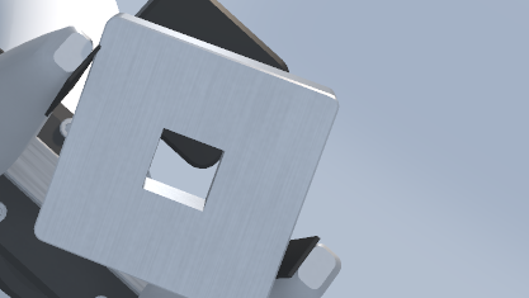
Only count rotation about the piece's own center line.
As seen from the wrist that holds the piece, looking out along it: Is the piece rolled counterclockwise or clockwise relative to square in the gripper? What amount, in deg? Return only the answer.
21.3° clockwise

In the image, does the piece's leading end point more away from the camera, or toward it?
Toward

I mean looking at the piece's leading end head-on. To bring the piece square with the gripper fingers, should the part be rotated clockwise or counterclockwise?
Clockwise

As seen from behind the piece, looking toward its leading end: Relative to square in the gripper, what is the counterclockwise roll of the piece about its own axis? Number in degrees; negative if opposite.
-21.3

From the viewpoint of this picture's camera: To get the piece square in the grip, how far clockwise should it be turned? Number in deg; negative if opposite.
21.3
